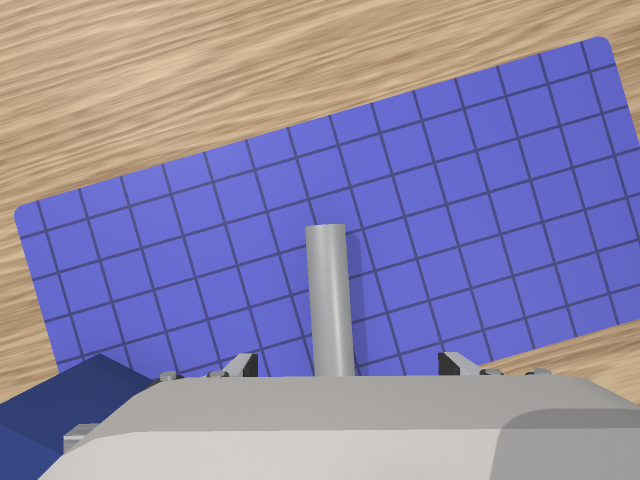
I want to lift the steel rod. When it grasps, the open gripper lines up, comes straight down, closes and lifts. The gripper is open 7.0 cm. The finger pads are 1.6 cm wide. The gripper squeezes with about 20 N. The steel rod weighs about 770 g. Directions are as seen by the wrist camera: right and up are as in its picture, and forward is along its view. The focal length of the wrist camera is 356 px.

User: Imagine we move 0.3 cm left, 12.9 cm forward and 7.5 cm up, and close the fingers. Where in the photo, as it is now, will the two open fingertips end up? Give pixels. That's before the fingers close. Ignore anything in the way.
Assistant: [283, 209] and [377, 208]

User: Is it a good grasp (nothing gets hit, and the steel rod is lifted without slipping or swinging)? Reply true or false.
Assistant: false

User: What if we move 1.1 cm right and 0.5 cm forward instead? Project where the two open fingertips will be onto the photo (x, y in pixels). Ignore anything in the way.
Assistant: [288, 369] and [461, 367]

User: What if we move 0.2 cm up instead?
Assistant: [258, 367] and [437, 366]
